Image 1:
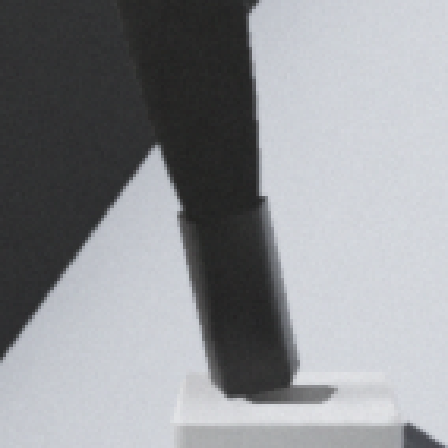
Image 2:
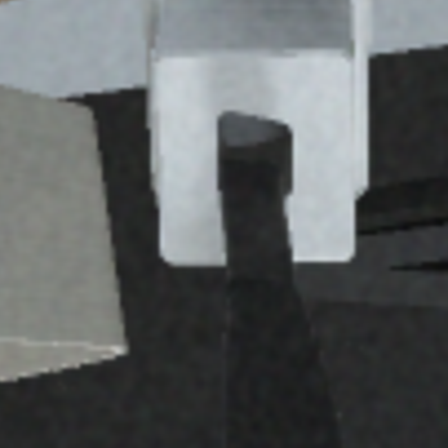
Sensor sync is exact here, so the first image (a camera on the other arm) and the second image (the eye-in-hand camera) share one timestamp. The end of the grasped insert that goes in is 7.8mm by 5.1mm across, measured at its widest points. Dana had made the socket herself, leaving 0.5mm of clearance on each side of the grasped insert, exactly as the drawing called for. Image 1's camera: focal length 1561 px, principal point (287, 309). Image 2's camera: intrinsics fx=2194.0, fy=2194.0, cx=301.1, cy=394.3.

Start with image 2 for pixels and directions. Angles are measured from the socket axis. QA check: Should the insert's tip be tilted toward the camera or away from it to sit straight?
The tip should be tilted 10° away from the camera.
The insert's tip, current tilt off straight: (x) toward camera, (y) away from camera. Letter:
x
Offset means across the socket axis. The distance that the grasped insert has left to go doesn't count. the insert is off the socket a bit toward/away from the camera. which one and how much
away, 2.5 mm
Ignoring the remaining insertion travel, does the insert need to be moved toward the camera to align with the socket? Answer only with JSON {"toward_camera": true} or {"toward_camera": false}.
{"toward_camera": true}
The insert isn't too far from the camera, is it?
Yes, it is.
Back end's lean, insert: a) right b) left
a
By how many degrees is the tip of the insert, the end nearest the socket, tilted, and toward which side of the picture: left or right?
6° to the left
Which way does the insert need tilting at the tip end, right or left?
Right
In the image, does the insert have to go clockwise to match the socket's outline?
Yes.
